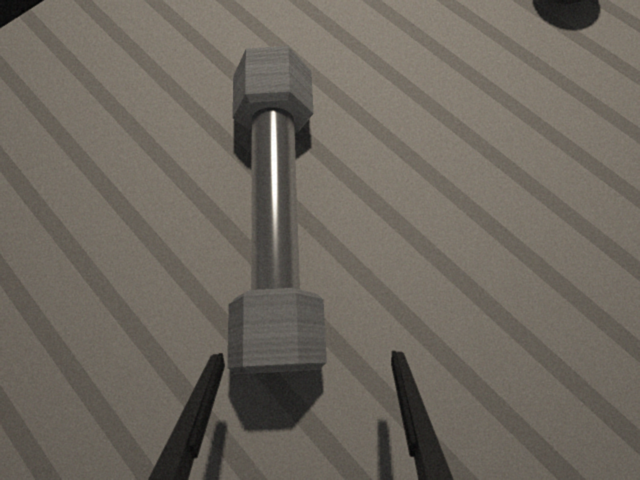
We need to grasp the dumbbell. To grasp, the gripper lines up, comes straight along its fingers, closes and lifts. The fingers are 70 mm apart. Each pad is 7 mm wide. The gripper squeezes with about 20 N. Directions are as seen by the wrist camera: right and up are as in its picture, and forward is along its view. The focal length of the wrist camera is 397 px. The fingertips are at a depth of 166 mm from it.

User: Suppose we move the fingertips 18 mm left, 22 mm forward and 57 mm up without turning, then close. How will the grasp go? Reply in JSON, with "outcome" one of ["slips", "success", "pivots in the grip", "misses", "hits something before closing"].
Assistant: {"outcome": "misses"}

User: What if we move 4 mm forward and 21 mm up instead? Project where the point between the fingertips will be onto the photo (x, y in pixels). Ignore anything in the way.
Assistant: [307, 306]

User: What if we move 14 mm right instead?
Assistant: [341, 358]

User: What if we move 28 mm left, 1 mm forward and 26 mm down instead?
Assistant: [242, 417]
